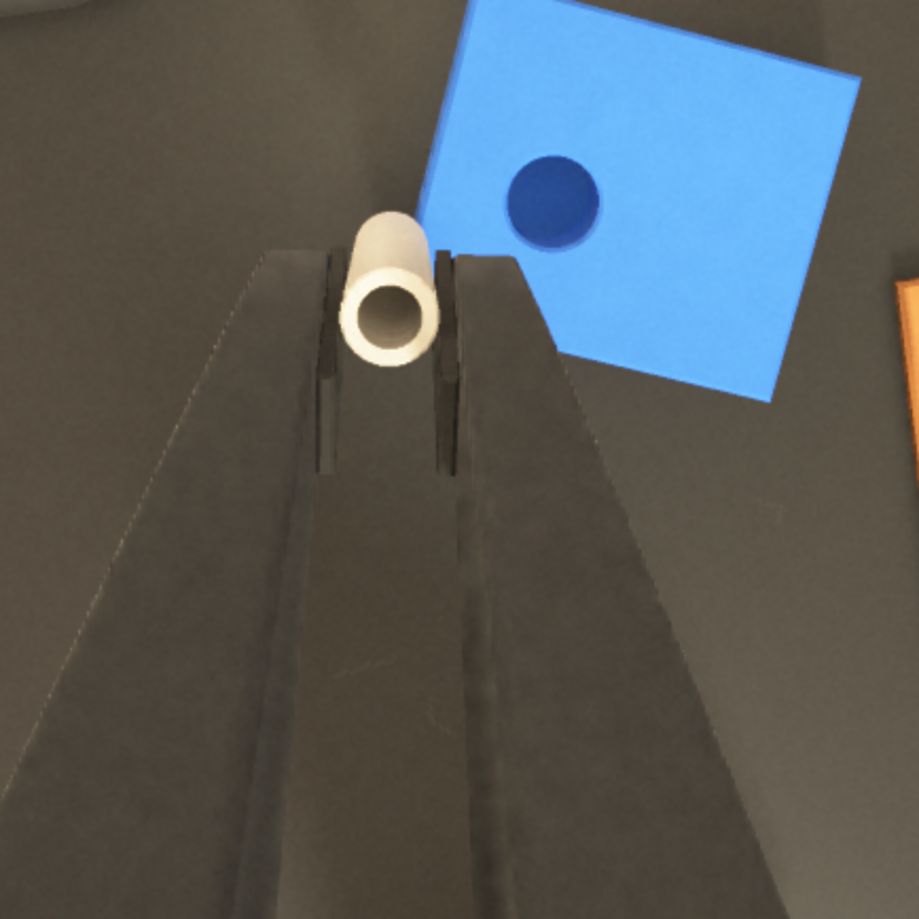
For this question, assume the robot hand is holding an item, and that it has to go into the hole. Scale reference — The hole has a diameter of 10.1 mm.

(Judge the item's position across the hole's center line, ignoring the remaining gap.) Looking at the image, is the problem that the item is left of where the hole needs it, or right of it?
It's left of it.

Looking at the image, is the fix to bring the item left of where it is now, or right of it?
The fix is to bring it right.

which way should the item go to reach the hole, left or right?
right

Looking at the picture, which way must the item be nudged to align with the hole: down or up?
Up

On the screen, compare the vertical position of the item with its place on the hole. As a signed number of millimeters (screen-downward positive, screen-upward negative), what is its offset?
+5 mm
